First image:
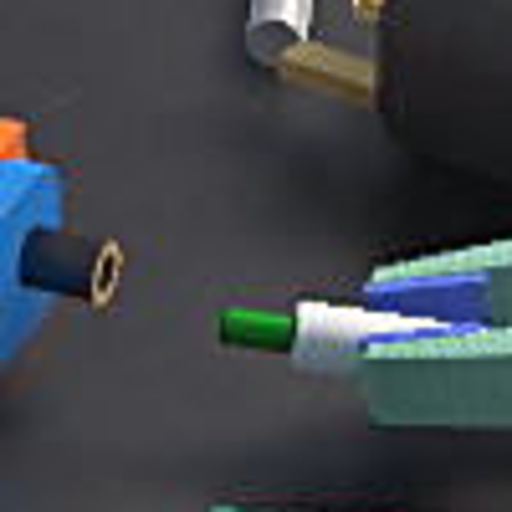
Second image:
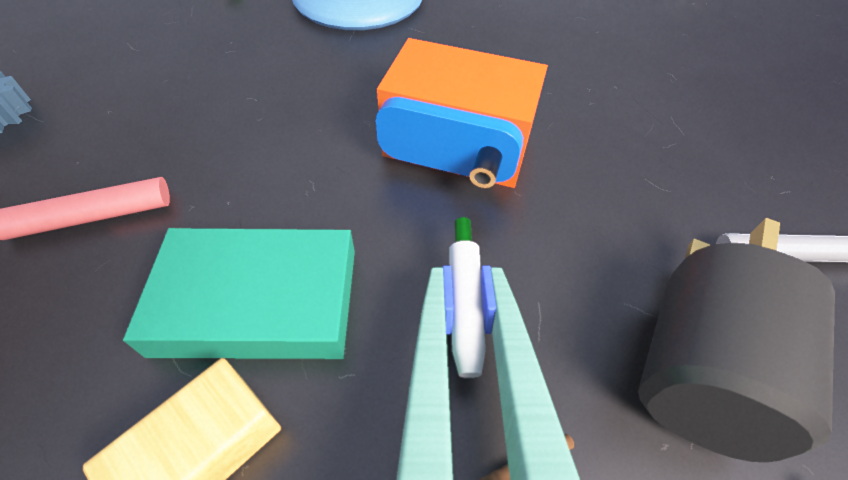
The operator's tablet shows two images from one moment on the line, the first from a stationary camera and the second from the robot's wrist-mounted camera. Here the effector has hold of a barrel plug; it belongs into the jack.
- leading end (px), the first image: (220, 324)
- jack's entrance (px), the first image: (106, 274)
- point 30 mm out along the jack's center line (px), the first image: (298, 322)
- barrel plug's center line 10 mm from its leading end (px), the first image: (288, 334)
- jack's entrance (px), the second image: (482, 178)
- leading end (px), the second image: (462, 219)
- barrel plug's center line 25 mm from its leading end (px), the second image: (465, 288)
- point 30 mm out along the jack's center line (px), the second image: (460, 243)
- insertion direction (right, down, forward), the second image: [0.31, -0.77, 0.56]
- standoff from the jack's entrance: 19 mm
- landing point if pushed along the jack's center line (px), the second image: (476, 181)
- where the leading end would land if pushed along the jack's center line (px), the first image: (100, 294)
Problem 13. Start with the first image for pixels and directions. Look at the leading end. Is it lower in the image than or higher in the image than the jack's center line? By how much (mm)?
3 mm lower
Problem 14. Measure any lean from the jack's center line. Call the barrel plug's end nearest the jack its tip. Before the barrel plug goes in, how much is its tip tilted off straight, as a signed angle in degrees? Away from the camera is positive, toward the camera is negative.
-18°
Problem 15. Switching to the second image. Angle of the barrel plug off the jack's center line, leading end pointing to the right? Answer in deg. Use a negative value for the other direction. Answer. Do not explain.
-18
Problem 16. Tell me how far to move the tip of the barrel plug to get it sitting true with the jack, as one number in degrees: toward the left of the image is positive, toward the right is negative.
-18°
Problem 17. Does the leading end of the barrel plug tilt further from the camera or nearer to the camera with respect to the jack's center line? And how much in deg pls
4° nearer
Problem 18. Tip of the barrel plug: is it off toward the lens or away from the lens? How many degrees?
Toward the lens, 4°
